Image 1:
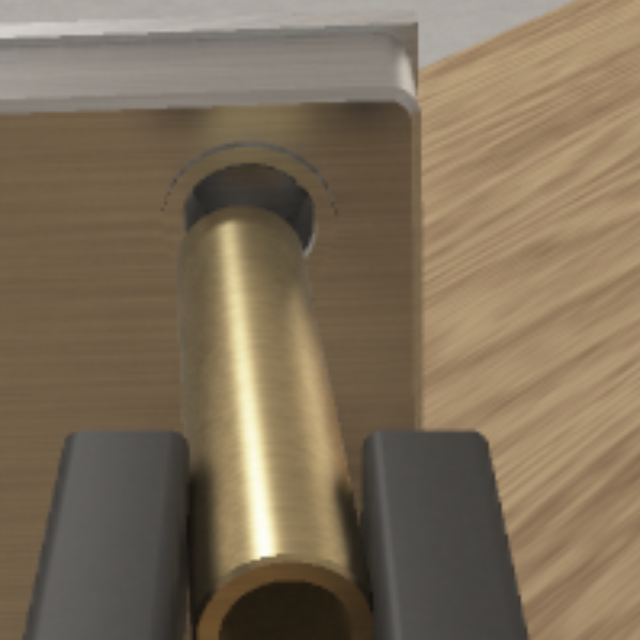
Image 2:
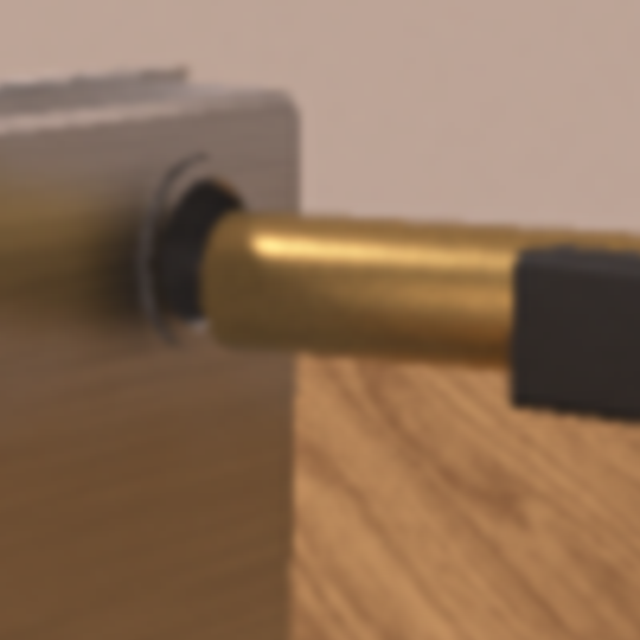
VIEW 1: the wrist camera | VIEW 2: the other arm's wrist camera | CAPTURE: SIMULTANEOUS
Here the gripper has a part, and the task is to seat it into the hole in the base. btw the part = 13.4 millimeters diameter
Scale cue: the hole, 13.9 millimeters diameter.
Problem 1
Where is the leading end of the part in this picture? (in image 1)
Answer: [240, 263]
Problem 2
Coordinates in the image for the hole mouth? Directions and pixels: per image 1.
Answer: [249, 224]
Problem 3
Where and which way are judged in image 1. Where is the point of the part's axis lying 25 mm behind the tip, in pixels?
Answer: [257, 400]
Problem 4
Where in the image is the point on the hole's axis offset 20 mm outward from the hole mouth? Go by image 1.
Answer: [245, 329]
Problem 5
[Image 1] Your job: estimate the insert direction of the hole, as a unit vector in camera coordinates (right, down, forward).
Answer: [0.00, -0.34, 0.94]
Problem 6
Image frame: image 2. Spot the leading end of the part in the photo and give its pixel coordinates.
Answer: [237, 279]
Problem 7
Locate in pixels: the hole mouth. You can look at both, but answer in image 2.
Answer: [206, 252]
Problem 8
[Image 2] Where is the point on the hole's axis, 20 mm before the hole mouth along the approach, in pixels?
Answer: [381, 272]
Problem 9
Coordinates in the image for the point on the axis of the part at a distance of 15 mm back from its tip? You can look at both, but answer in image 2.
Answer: [376, 289]
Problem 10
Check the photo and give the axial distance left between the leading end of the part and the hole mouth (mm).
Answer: 4
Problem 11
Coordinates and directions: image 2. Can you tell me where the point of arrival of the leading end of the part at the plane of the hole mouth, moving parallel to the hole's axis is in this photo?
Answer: [200, 275]
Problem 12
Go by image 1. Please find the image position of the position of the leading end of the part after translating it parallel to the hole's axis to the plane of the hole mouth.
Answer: [241, 242]
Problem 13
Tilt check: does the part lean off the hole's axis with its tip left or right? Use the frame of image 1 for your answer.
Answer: left
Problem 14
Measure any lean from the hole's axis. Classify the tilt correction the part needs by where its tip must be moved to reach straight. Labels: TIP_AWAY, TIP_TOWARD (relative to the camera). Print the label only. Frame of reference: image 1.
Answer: TIP_TOWARD
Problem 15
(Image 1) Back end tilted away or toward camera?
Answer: toward
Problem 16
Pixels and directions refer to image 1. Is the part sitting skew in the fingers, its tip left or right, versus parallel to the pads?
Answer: left
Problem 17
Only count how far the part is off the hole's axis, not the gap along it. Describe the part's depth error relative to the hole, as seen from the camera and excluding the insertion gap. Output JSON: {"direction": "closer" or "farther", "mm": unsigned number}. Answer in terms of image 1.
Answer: {"direction": "farther", "mm": 2}
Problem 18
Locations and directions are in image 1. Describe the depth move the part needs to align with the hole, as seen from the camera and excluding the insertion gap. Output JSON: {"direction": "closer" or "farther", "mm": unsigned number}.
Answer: {"direction": "closer", "mm": 2}
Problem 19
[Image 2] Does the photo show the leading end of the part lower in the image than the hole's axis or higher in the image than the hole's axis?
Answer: lower
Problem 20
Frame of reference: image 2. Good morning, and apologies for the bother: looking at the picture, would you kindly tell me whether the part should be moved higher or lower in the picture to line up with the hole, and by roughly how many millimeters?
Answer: Higher, by 2 mm
